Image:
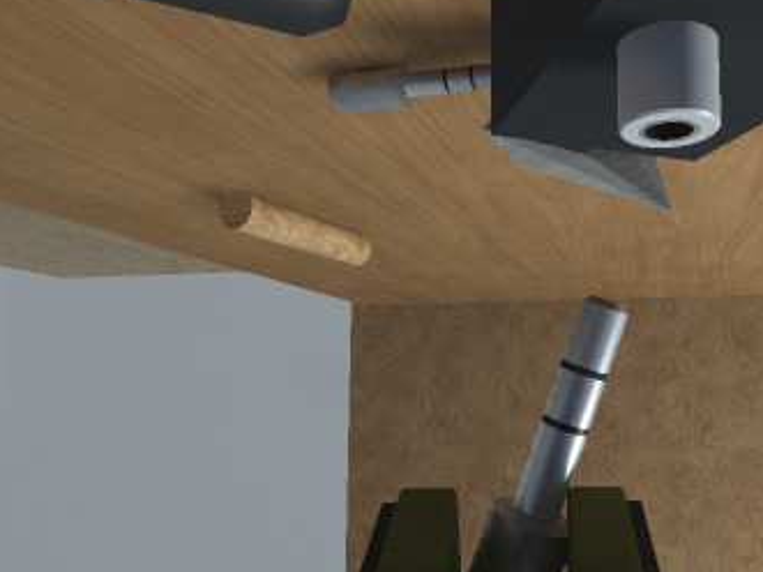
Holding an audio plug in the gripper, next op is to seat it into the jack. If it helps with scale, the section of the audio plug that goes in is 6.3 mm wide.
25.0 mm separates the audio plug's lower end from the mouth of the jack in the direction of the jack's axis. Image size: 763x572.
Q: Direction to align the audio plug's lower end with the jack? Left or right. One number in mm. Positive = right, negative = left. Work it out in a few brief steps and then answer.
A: Tip at (607, 300), jack at (669, 131)
Gap along the axis ≈ 25.0 mm
Pushed straight in, it lands at (604, 114)
Its miss has a component of 64.3 px left
Scale that way ≈ 7.33 px/mm
Offset = 64.3 / 7.33 = 8.8 mm
=> 8.8
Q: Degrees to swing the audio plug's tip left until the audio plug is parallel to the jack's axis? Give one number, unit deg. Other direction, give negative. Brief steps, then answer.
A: Tip at (607, 300)
30 mm back along its center line: (534, 516)
If it were straight, that would be at (611, 537)
The difference has a component of 78.8 px left
At about 7.74 px/mm, that's 78.8 / 7.74 = 10.2 mm
Its tail end leans asin(10.2 / 30) = 20° that way, so its tip points right
=> 20
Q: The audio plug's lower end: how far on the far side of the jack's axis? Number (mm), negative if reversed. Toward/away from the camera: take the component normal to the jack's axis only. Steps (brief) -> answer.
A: Tip at (607, 300), jack at (669, 131)
Gap along the axis ≈ 25.0 mm
Pushed straight in, it lands at (604, 114)
Its miss has a component of 20.9 px to the near side
Scale that way ≈ 2.76 px/mm
Offset = 20.9 / 2.76 = 7.6 mm
=> -7.6
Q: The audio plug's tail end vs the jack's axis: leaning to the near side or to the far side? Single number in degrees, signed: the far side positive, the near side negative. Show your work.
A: If it were straight, the audio plug would be seen about 83° from end-on
It's seen about 89° from end-on
Its tail end leans 89 - 83 = 6° to the far side, so its tip points to the near side
=> 6
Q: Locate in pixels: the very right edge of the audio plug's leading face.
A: (623, 305)
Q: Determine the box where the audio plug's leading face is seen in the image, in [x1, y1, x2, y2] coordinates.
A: [591, 294, 623, 305]
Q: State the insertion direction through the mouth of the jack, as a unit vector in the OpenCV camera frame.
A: [-0.01, -0.99, 0.10]
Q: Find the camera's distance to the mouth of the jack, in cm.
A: 10.3 cm
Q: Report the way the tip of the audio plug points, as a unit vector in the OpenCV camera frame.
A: [0.32, -0.95, -0.05]
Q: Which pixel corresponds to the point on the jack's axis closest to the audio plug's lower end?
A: (673, 305)
